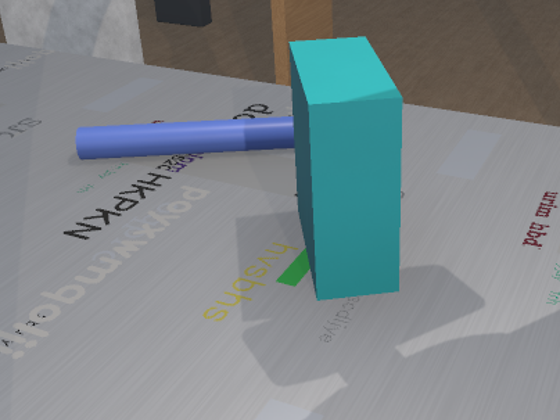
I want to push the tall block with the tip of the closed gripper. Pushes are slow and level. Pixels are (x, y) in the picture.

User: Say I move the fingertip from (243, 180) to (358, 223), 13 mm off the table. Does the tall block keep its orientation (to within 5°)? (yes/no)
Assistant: no
